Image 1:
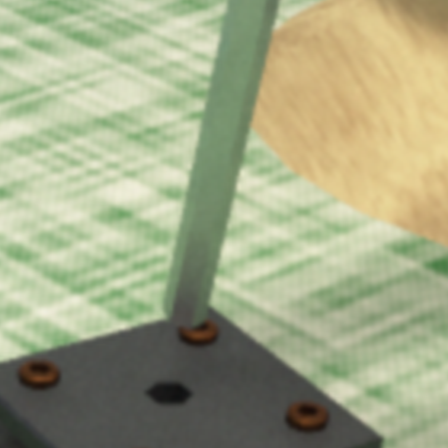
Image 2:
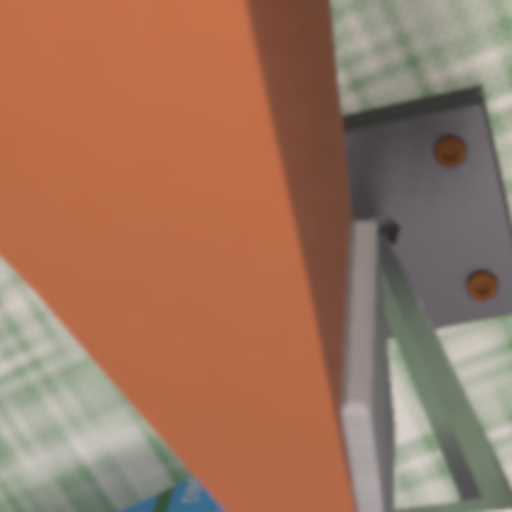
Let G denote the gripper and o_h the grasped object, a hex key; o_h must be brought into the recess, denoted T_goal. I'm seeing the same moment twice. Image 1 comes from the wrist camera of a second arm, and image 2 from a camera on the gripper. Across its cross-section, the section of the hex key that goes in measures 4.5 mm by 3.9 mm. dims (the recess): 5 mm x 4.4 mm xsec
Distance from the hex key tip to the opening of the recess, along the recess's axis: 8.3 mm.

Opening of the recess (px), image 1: (169, 393)
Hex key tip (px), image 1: (183, 316)
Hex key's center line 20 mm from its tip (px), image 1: (221, 144)
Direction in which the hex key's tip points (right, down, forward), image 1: [-0.14, 0.64, 0.75]
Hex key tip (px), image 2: (376, 248)
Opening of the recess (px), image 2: (382, 231)
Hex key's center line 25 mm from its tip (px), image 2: (411, 326)
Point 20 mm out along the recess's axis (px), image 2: (374, 295)
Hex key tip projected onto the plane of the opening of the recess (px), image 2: (379, 224)
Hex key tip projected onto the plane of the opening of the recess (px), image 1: (177, 390)
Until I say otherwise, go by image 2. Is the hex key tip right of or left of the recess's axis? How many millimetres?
0 mm
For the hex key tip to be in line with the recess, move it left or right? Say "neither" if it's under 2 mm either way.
neither
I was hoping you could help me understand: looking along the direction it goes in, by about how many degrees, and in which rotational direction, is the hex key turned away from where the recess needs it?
12° clockwise
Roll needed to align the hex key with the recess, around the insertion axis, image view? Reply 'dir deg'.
ccw 12
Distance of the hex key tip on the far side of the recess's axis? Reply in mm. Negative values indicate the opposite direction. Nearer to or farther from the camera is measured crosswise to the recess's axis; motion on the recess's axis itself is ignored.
-1
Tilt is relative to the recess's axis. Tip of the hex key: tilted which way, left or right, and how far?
11° to the left
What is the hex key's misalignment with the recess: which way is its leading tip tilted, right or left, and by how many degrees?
Left, 11 degrees
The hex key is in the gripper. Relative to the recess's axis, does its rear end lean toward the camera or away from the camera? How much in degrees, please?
4 degrees toward
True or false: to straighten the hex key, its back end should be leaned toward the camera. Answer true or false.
false
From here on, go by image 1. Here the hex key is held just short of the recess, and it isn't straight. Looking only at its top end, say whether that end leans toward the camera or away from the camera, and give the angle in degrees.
Toward the camera, 10°
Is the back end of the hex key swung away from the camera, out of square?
No
